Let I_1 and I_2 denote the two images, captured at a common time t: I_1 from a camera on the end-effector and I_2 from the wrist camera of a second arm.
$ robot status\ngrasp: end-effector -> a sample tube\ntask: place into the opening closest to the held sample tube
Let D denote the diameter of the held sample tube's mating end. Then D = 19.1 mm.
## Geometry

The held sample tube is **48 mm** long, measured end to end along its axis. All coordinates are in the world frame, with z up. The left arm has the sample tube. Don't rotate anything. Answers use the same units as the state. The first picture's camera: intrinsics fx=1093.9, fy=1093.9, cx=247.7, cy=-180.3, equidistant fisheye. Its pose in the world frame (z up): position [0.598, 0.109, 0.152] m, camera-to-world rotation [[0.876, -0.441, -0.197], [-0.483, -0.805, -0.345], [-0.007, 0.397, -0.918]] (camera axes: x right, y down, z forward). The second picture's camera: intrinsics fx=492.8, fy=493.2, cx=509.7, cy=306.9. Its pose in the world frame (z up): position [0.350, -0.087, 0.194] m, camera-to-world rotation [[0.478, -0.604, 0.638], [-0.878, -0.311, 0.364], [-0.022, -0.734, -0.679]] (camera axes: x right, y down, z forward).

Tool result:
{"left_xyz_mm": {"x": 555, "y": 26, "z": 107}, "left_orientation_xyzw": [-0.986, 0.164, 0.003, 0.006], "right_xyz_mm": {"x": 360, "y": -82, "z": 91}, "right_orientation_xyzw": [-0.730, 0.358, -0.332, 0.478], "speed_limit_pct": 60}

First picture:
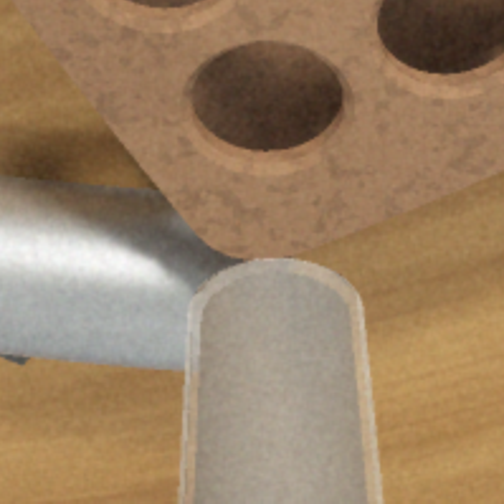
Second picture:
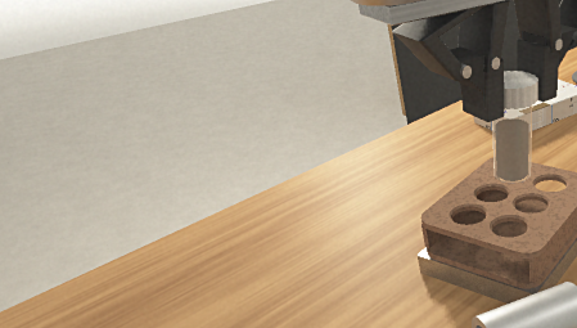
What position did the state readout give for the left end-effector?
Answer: {"x": 555, "y": 26, "z": 107}
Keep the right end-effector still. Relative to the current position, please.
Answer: {"x": 0, "y": 0, "z": 0}
